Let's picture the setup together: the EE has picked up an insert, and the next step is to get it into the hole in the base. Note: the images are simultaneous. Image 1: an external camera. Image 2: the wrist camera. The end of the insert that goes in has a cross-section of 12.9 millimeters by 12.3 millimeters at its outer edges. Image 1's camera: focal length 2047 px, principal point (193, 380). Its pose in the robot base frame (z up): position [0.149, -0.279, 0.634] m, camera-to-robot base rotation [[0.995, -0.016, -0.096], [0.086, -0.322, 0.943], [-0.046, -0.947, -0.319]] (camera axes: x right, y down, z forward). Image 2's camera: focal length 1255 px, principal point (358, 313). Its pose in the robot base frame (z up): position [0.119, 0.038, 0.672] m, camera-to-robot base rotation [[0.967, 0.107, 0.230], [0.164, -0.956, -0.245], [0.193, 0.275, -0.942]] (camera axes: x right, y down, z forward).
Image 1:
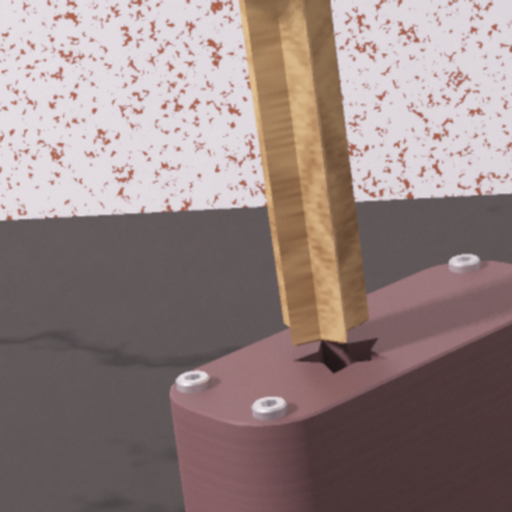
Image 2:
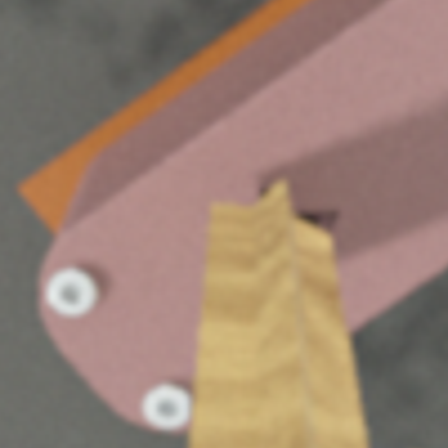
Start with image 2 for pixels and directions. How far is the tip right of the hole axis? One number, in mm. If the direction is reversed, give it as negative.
-1.6
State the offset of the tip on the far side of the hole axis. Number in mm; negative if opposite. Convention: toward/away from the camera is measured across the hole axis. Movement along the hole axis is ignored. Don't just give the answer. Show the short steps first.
Image 2: tip at (265, 235), hole at (283, 249)
Image 1: tip at (325, 331), hole at (342, 353)
Let g be the gap along the axis, d the offset away from image 2's camera, and s the offset to the right in image 2
s ≈ -1.6 mm
In image 2 it looks -1.7 mm out along the axis: 0.29 g + 0.96 d + 0.02 s = -1.7
In image 1 it looks 3.6 mm out along the axis: 0.93 g - 0.36 d + 0.1 s = 3.6
Solving: g = 3.0 mm, d = -2.6 mm
Answer: -2.6
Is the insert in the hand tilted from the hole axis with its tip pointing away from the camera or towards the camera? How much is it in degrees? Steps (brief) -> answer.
If it were straight, the insert would be seen about 16° from end-on
It's seen about 20° from end-on
Its rear end leans 20 - 16 = 4° away from the camera, so its tip points towards the camera
Answer: towards, 4°
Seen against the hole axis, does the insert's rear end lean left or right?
left
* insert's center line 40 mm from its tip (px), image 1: (291, 74)
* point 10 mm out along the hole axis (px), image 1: (336, 290)
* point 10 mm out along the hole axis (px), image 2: (288, 277)
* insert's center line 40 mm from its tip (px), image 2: (272, 412)
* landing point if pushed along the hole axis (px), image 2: (264, 227)
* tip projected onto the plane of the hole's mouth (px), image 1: (327, 350)
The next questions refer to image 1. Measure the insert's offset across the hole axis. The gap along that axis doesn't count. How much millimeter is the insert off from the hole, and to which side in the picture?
2.3 mm to the left
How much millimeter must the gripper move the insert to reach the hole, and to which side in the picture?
2.3 mm to the right
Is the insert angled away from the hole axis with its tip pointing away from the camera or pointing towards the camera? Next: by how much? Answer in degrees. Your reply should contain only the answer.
away, 4°
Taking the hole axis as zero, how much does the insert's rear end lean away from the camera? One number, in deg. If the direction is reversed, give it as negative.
-4
